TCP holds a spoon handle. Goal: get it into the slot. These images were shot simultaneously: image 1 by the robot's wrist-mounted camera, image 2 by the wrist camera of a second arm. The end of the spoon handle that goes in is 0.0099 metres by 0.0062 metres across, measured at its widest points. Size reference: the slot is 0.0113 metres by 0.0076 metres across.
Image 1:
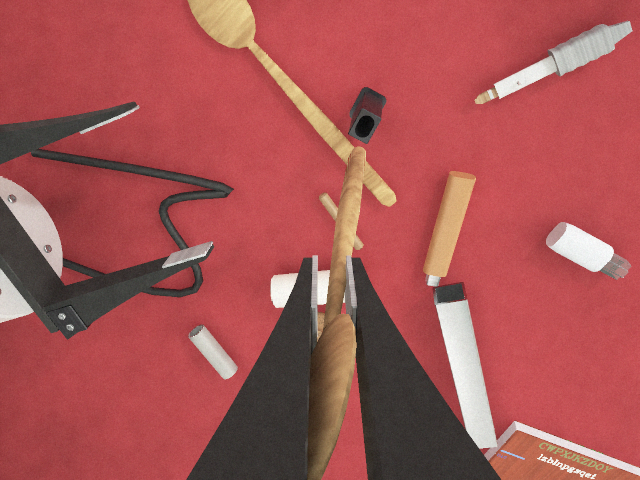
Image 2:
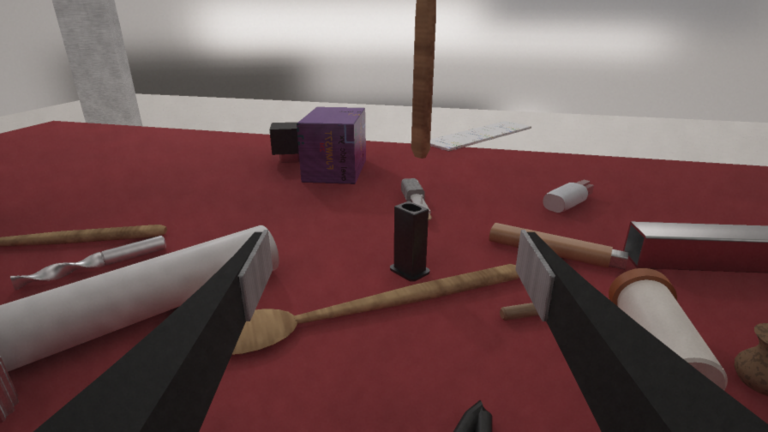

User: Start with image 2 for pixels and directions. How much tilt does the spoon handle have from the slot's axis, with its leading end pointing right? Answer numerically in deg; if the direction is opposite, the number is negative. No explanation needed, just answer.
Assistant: 0

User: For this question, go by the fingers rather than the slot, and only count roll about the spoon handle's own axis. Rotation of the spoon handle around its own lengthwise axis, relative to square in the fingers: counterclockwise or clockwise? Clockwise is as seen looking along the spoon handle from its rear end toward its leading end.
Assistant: Clockwise

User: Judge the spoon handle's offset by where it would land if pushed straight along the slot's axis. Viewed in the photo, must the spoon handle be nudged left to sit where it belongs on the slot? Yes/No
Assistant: Yes

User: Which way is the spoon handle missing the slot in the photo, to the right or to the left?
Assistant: It's missing it to the right.

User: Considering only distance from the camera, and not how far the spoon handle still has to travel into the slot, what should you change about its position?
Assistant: Move it farther from the camera

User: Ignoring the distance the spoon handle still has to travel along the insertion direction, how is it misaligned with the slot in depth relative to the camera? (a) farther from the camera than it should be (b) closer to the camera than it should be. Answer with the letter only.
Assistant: b
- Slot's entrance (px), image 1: x=364, y=126
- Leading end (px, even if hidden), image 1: x=357, y=154
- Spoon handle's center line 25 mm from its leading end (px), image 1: x=354, y=175
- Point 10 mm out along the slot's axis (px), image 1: x=363, y=132
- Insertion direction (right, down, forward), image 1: [0.12, -0.49, 0.87]
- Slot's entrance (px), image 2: x=411, y=207
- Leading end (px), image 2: x=420, y=156
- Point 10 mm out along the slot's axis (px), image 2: x=411, y=189
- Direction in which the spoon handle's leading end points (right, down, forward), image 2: [0.00, 0.91, 0.41]
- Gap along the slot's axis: 28 mm
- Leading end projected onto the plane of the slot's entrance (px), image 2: x=418, y=209
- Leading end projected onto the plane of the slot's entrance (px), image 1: x=360, y=134

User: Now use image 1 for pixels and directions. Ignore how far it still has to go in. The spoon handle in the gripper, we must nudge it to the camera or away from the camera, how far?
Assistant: To the camera, 4 mm.
